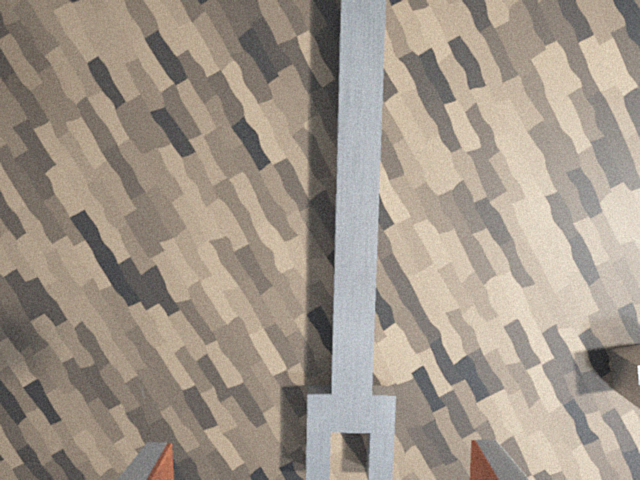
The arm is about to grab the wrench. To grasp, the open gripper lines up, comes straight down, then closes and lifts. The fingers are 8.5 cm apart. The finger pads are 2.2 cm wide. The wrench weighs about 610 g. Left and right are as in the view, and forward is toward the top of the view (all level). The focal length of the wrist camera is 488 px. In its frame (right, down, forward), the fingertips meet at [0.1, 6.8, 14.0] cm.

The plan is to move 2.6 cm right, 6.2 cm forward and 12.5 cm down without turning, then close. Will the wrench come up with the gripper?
Yes.

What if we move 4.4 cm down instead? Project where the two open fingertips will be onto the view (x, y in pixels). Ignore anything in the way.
[208, 406] and [434, 404]

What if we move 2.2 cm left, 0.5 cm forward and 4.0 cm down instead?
[145, 398] and [376, 396]
